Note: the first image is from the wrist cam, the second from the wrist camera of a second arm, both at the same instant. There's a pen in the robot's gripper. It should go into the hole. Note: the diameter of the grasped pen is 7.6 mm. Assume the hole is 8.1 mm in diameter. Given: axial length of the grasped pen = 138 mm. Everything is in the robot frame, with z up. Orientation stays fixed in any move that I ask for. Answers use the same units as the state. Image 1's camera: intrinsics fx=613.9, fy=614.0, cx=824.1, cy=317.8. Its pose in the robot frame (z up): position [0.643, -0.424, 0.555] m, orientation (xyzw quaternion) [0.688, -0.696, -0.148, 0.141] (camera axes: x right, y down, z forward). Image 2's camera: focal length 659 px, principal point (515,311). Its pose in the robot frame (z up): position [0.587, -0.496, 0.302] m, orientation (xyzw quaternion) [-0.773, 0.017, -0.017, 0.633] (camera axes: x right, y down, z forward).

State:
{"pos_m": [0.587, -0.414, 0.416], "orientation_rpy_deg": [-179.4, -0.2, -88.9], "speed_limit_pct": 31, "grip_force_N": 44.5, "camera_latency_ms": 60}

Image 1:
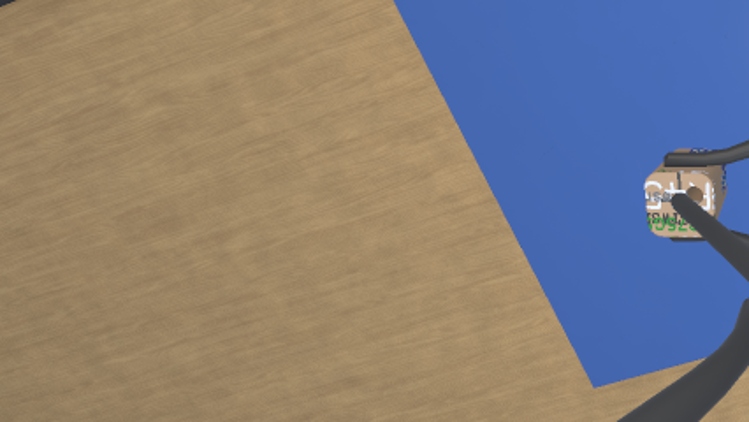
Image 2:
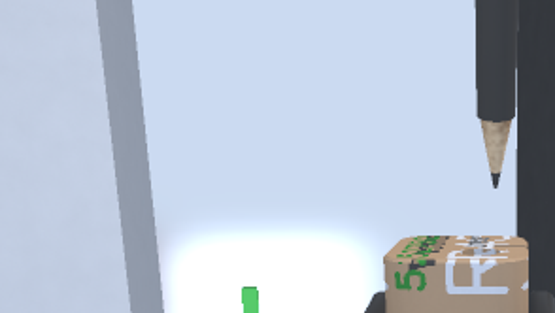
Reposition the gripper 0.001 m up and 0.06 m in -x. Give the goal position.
[0.527, -0.414, 0.417]
